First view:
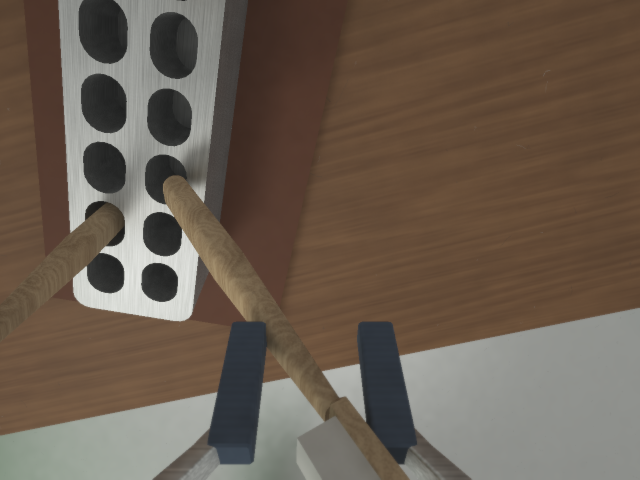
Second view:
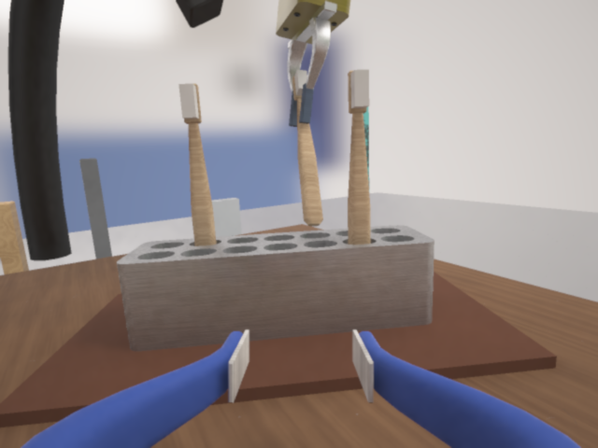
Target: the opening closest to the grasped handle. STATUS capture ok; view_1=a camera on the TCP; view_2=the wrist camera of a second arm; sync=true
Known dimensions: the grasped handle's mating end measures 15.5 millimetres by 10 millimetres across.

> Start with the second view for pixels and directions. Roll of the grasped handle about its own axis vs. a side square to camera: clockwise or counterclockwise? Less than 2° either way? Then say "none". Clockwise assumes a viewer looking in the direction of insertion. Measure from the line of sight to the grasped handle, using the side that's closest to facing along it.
counterclockwise
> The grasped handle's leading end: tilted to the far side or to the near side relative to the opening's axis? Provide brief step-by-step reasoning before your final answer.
If it were straight, the grasped handle would be seen about 78° from end-on
It's seen about 110° from end-on
Its rear end leans 110 - 78 = 32° to the far side, so its leading end points to the near side
So: near side
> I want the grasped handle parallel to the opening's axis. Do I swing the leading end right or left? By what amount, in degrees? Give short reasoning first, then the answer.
Leading end at [313, 224]
50 mm back along its center line: [308, 168]
If it were straight, that would be at [311, 159]
The difference has a component of 4.0 px left
At about 1.28 px/mm, that's 4.0 / 1.28 = 3.1 mm
Its rear end leans asin(3.1 / 50) = 4° that way, so its leading end points right
So: left, 4°
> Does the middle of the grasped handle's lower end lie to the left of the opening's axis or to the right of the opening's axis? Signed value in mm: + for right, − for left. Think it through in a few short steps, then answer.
Leading end at [313, 224], opening at [315, 235]
Gap along the axis ≈ 7.1 mm
Pushed straight in, it lands at [314, 233]
Its miss has a component of 0.8 px left
Scale that way ≈ 1.3 px/mm
Offset = 0.8 / 1.3 = 0.6 mm
So: -0.6
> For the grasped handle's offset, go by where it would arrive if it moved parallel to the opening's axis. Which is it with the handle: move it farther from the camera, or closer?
Move it closer to the camera, 5.4 mm.
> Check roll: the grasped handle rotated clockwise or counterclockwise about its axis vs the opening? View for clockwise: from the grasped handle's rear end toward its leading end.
counterclockwise
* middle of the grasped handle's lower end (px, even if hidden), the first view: [173, 188]
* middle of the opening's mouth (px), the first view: [165, 180]
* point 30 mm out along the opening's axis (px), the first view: [140, 206]
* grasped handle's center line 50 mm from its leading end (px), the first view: [216, 248]
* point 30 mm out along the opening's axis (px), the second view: [313, 196]
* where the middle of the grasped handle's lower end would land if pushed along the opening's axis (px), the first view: [178, 183]
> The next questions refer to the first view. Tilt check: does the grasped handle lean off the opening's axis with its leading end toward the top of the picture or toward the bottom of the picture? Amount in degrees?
up, 7°
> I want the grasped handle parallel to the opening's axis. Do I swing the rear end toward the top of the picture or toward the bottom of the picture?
up
